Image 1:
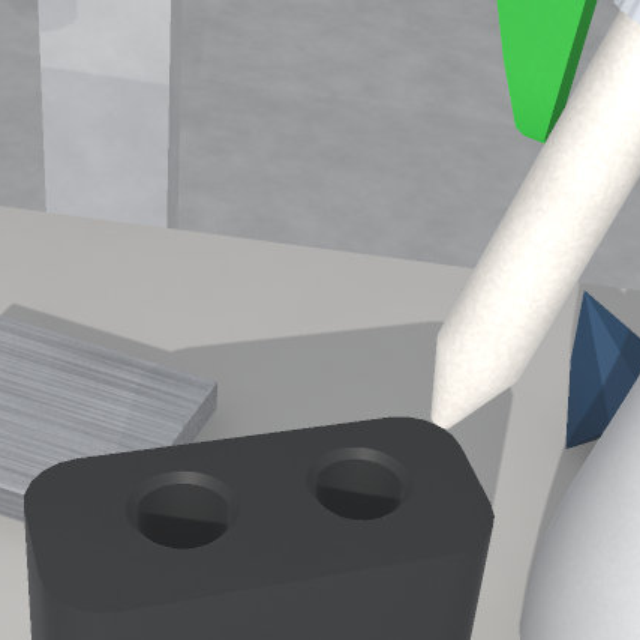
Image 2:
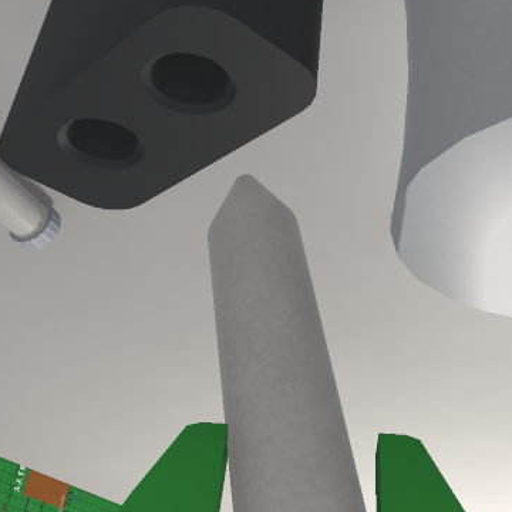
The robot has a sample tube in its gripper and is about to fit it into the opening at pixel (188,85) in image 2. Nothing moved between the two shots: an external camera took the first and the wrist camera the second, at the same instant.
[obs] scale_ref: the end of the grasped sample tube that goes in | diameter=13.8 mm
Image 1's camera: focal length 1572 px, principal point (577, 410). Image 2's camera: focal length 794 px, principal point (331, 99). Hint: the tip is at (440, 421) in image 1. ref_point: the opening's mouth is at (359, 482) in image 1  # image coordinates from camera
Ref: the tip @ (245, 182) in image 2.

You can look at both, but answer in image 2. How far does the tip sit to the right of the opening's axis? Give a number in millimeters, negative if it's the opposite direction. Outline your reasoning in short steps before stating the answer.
Tip at (245, 182), opening at (188, 85)
Gap along the axis ≈ 19.4 mm
Pushed straight in, it lands at (257, 91)
Its miss has a component of 68.6 px right
Scale that way ≈ 5.64 px/mm
Offset = 68.6 / 5.64 = 12.2 mm
So: +12.2
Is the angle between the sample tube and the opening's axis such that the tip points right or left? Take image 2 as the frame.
left
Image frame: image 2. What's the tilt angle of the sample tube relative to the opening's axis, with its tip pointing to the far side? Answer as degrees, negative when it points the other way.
+21
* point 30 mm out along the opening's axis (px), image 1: (378, 335)
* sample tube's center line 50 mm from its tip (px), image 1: (603, 140)
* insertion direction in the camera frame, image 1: [-0.18, 0.76, 0.62]
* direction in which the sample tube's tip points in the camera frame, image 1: [-0.49, 0.79, 0.38]
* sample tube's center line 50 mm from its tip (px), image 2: (290, 459)
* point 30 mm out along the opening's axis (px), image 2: (158, 233)
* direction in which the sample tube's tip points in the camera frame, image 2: [-0.19, -0.53, 0.82]
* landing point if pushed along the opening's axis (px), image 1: (425, 514)
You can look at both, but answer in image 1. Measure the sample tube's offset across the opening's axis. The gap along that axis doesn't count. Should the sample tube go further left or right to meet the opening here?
left
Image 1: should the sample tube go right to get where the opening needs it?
no
